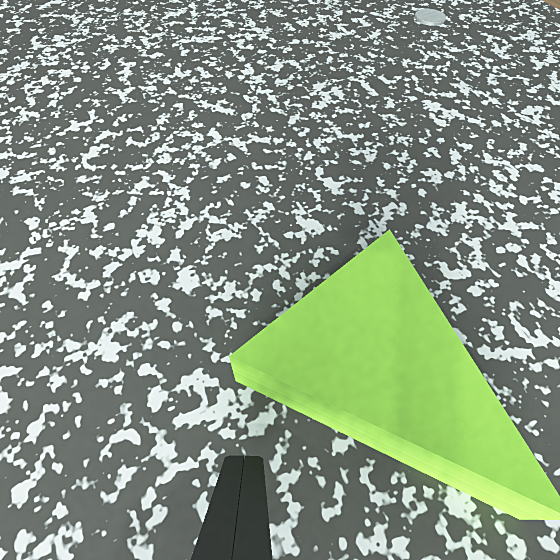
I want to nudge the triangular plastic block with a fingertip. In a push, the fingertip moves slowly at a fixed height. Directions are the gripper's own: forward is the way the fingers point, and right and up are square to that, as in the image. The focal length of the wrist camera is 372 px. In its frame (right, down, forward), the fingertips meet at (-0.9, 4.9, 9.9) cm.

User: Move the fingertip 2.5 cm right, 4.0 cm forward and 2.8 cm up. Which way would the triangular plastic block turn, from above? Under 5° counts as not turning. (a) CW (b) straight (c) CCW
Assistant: a

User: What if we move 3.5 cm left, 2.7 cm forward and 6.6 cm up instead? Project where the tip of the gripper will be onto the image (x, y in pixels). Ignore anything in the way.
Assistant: (119, 192)

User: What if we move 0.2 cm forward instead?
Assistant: (245, 459)
